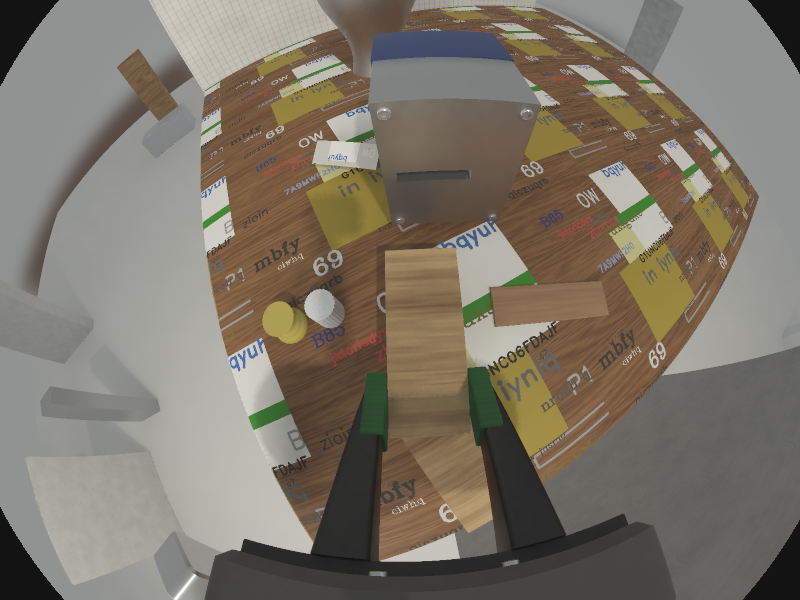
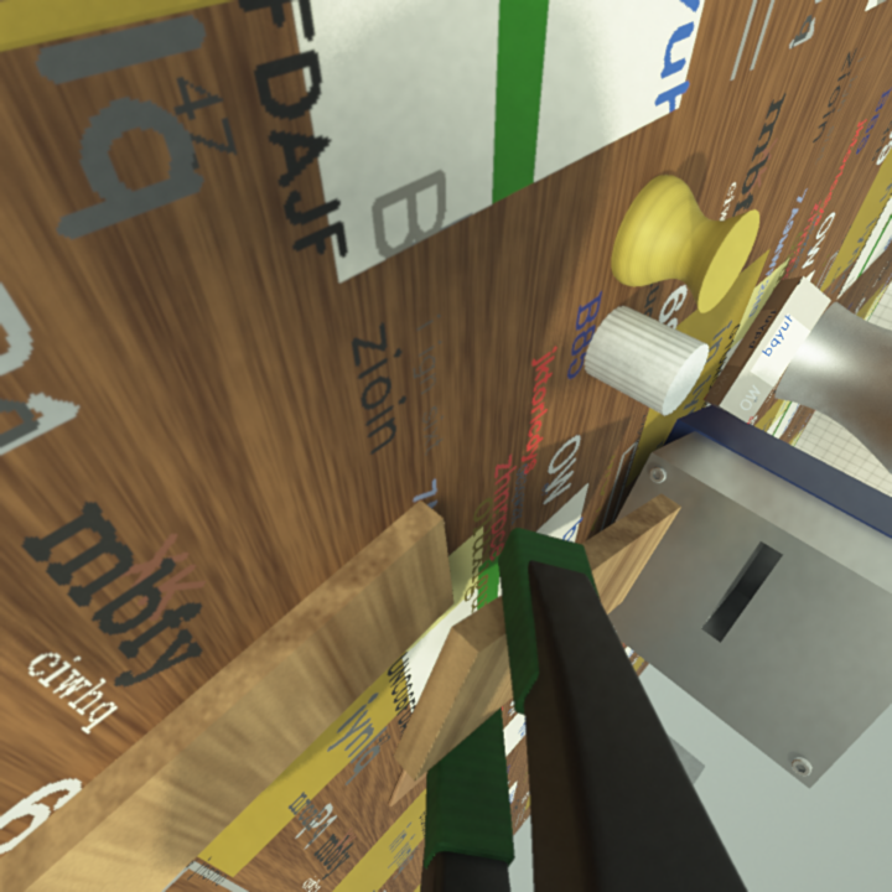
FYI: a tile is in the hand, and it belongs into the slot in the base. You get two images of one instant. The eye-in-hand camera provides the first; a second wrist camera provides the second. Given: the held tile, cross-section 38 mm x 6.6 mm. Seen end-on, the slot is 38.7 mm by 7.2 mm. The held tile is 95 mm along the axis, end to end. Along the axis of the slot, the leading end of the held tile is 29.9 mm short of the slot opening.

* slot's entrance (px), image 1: [434, 175]
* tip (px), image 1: [420, 251]
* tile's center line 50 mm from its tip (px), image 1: [425, 343]
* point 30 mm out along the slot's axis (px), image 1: [440, 223]
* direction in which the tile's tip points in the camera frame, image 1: [-0.04, -0.95, 0.31]
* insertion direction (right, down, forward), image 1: [-0.04, -0.95, 0.31]
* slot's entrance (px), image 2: [739, 593]
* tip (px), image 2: [641, 549]
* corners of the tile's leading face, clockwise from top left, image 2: [661, 493], [681, 506], [622, 601], [605, 588]
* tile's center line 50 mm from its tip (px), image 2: [556, 614]
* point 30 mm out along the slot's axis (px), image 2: [709, 632]
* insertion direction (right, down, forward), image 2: [0.64, -0.19, 0.74]
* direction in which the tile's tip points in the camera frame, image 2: [0.64, -0.19, 0.74]
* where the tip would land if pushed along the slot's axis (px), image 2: [677, 521]
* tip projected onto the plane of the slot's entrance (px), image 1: [417, 207]
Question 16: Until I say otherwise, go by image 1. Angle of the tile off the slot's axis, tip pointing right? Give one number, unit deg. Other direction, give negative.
0.0
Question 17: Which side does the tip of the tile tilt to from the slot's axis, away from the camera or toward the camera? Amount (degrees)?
0.0°
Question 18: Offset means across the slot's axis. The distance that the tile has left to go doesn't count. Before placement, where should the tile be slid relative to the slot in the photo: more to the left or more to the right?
It should be slid more to the right.
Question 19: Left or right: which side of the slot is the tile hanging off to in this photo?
left
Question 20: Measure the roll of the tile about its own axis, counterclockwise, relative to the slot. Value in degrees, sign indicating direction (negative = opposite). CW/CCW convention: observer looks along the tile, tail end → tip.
-1.5
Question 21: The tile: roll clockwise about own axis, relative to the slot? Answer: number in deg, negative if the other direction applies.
1.5
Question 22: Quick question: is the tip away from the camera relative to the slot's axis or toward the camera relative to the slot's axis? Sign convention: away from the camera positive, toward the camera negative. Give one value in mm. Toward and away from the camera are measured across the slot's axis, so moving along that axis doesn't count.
26.8
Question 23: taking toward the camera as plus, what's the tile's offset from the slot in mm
-26.8 mm
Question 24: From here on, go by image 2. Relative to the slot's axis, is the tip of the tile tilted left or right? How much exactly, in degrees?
0.0°
